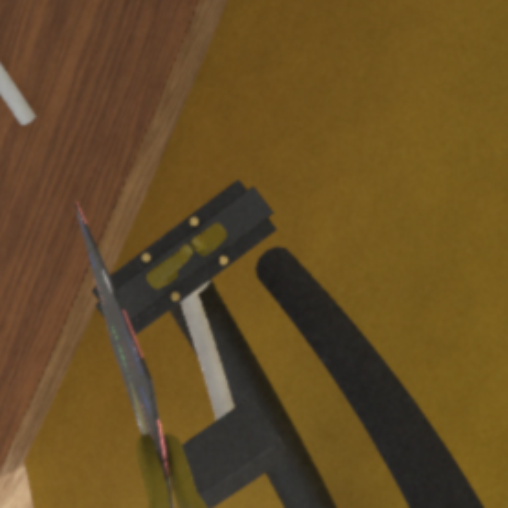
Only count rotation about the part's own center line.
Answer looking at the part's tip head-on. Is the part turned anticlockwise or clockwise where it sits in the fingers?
Clockwise
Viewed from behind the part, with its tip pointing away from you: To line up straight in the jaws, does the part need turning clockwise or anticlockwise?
Clockwise
